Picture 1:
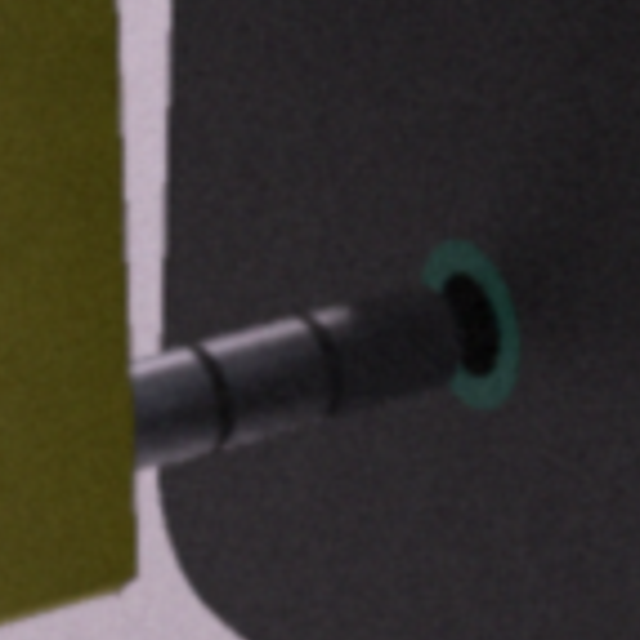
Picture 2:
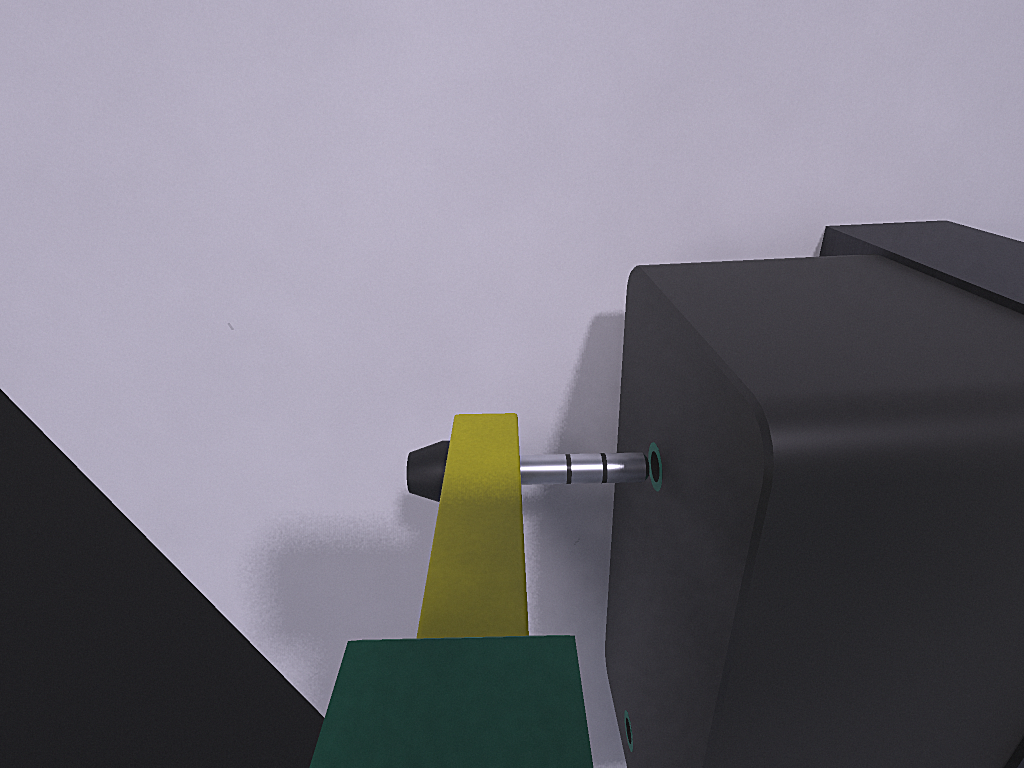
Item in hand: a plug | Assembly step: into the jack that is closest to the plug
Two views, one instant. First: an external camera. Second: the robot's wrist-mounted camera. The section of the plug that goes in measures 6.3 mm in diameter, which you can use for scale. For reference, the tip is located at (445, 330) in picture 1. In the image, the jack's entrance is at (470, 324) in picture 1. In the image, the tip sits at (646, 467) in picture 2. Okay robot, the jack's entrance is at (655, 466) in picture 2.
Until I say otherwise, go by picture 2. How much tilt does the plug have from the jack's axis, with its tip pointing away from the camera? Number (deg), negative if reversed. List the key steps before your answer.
If it were straight, the plug would be seen about 76° from end-on
It's seen about 77° from end-on
Its tail end leans 77 - 76 = 1° further from the camera, so its tip points nearer to the camera
Final answer: -1
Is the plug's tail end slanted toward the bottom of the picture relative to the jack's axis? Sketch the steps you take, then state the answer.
Tip at (646, 467)
50 mm back along its center line: (413, 472)
If it were straight, that would be at (413, 480)
The difference has a component of 8.0 px toward the top of the picture
At about 4.74 px/mm, that's 8.0 / 4.74 = 1.7 mm
Its tail end leans asin(1.7 / 50) = 2° that way, so its tip points toward the bottom of the picture
Final answer: no
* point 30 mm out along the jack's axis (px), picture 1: (34, 435)
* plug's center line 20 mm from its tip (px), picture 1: (154, 410)
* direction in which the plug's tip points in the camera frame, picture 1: [0.87, -0.25, 0.43]
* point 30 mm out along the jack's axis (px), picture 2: (515, 474)
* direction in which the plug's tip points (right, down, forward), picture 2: [1.00, -0.02, 0.01]
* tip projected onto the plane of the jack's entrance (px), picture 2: (655, 466)
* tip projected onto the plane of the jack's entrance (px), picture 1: (470, 324)
